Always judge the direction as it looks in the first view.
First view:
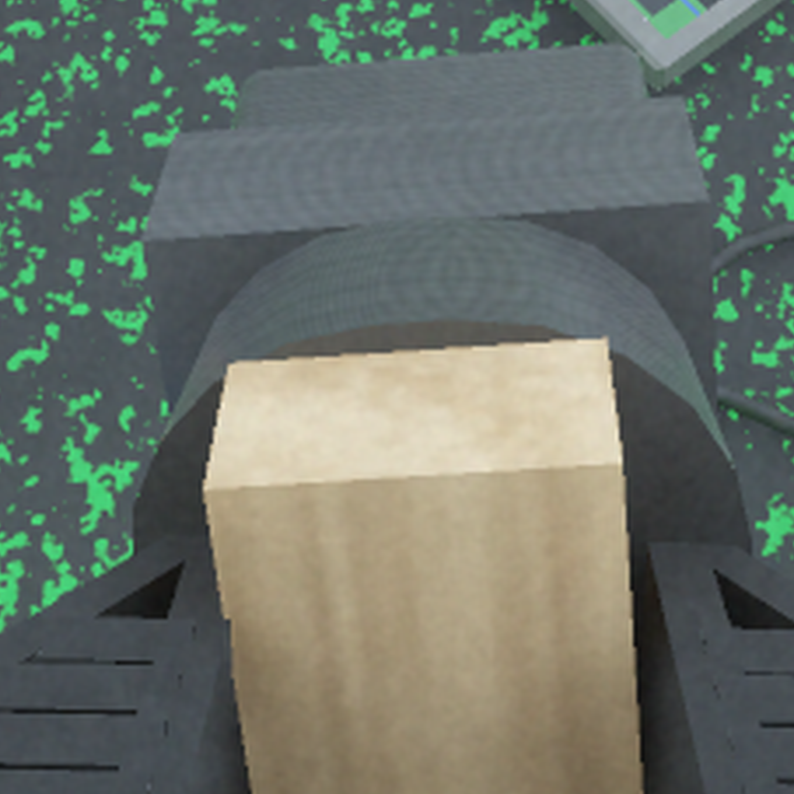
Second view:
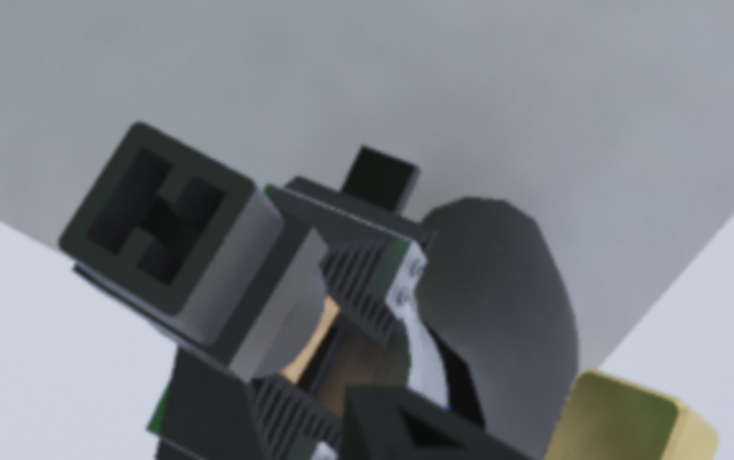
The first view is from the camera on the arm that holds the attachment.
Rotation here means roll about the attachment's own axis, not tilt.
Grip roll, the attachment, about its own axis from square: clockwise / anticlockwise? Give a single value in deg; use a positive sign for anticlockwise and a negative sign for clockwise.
5
